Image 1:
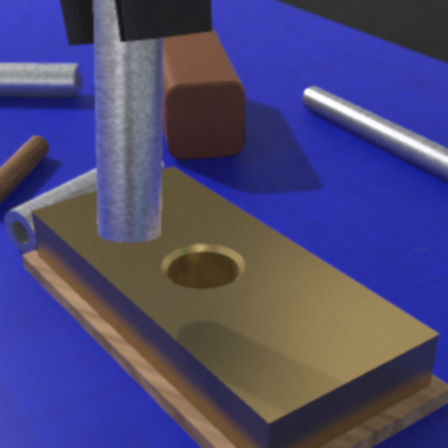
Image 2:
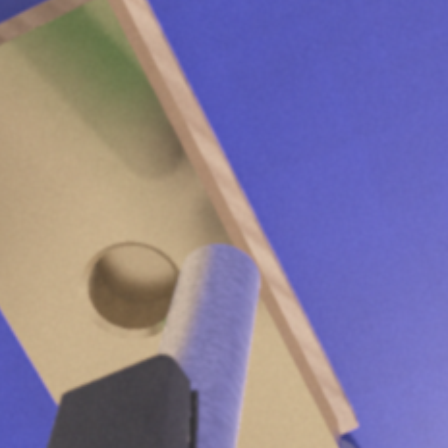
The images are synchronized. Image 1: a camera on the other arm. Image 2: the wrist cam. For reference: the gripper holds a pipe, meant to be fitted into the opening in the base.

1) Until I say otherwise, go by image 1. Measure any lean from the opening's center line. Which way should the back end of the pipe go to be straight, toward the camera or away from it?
Toward the camera, by 12°.
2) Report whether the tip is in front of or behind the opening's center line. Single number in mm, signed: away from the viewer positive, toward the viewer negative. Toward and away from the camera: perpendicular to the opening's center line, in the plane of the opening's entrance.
-11.6
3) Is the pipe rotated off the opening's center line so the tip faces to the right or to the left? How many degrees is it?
4° left
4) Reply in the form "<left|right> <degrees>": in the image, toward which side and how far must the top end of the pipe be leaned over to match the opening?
left 4
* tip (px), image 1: (129, 232)
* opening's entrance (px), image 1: (203, 265)
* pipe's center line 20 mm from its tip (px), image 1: (129, 139)
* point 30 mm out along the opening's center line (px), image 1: (200, 149)
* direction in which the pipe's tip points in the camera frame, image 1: [-0.03, 0.92, 0.40]
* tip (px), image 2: (220, 277)
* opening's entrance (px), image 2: (132, 291)
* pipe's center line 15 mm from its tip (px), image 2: (208, 332)
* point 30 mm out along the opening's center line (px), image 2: (107, 368)
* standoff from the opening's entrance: 16.7 mm
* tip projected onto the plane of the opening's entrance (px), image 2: (223, 242)
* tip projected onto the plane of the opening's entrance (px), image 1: (134, 296)
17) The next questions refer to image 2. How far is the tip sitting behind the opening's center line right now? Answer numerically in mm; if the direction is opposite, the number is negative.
-13.4
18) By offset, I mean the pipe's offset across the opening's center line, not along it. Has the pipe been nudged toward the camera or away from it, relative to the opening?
Toward it
